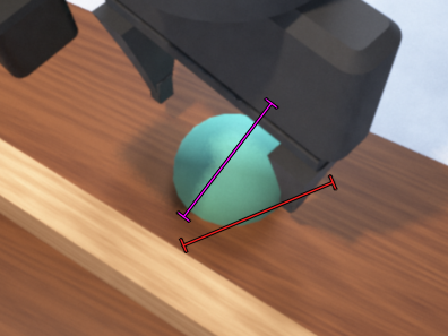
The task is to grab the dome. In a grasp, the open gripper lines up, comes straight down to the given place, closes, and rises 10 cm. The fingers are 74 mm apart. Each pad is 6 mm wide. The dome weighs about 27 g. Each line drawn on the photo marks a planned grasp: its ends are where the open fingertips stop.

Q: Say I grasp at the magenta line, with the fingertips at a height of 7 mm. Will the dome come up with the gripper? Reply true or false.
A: true
